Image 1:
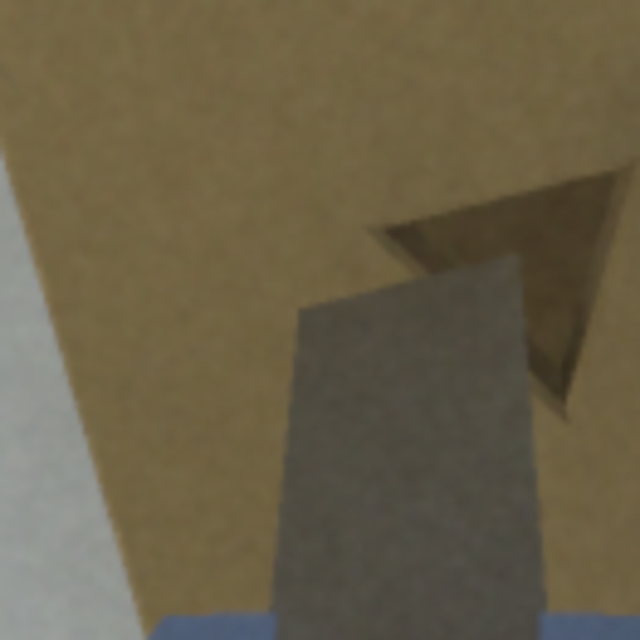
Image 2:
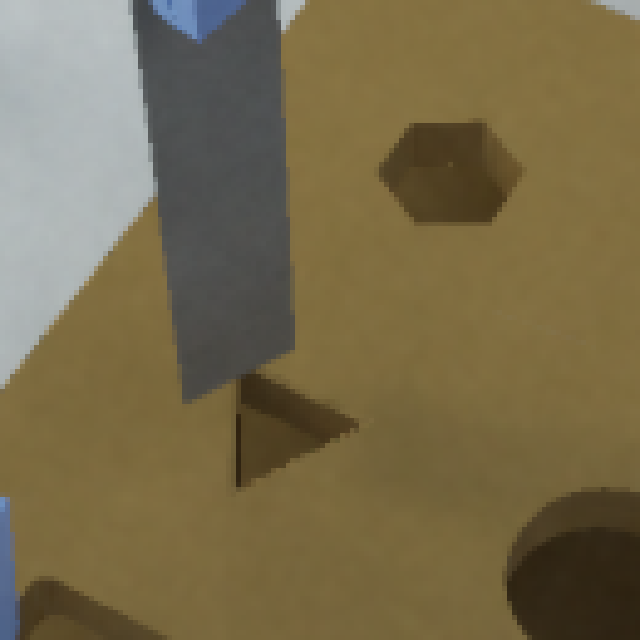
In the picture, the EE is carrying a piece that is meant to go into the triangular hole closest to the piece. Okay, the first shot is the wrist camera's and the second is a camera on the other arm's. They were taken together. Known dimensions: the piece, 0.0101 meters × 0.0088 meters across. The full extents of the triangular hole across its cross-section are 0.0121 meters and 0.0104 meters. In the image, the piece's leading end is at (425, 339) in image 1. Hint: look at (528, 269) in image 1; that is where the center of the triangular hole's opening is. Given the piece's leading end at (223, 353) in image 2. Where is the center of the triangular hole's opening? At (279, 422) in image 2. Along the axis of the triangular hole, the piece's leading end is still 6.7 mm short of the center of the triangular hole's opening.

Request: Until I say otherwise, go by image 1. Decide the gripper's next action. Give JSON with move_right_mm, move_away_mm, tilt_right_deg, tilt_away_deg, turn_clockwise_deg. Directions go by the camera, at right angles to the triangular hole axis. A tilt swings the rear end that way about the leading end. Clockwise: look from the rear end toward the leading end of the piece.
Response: {"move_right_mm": 4.8, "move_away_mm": -1.1, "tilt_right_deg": 0, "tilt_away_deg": 0, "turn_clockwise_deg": 0}
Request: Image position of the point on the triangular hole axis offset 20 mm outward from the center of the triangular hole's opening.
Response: (540, 400)
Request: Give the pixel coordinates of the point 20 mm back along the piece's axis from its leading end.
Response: (425, 482)
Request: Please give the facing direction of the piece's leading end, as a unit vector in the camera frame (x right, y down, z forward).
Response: [0.00, -0.23, 0.97]
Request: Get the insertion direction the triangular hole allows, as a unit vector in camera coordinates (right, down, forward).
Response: [0.00, -0.23, 0.97]
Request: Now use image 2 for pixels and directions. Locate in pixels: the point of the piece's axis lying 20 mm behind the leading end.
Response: (207, 199)
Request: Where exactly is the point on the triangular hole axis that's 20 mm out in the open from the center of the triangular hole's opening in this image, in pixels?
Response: (270, 280)
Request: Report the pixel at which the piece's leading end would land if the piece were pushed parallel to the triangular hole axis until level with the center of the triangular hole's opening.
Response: (227, 398)
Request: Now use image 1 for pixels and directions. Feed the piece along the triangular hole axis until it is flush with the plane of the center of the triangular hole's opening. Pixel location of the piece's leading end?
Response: (424, 297)
